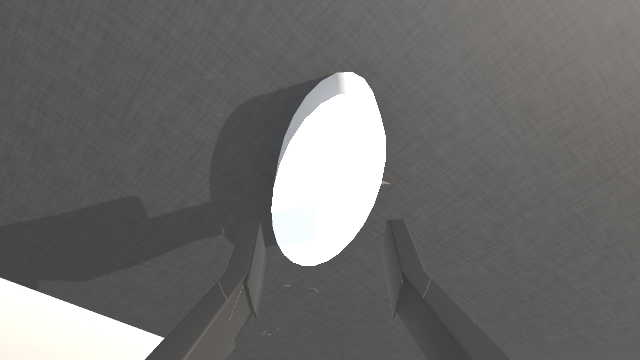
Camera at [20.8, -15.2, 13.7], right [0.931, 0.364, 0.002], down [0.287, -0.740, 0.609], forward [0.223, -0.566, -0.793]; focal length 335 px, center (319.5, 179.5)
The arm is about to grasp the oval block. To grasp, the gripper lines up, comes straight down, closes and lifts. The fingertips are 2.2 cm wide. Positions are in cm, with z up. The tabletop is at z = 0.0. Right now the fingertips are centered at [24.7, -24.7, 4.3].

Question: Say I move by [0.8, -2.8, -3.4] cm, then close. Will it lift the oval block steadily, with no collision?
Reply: Yes
